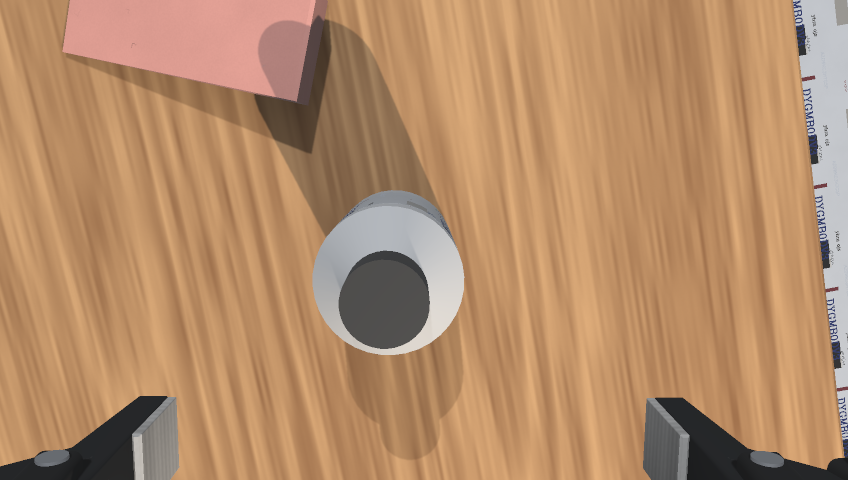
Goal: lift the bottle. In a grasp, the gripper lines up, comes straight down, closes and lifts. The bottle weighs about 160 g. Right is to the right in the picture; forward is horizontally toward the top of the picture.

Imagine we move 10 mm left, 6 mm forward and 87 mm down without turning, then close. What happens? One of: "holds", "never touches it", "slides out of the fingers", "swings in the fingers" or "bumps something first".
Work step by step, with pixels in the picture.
Open fingertips: (237, 301) and (526, 303)
Their height above the table: 113 mm
Way in: clear.
The fingers overlap it by 8 mm from their tips.
Width at the pads: 27 mm
Once gripped, the pads press on it head-on.
Weight: about 160 g
Center of mass: (391, 265), 2 mm horizontally from the middle of where it's gripped
The pads can hold that.
Answer: holds

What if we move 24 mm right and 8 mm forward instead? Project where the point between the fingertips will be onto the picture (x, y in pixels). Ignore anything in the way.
(535, 391)

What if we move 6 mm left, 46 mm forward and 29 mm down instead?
(385, 189)

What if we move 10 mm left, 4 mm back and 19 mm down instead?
(370, 414)

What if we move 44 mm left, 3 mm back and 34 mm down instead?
(231, 390)

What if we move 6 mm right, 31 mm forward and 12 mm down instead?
(442, 266)

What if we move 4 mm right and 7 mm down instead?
(432, 418)
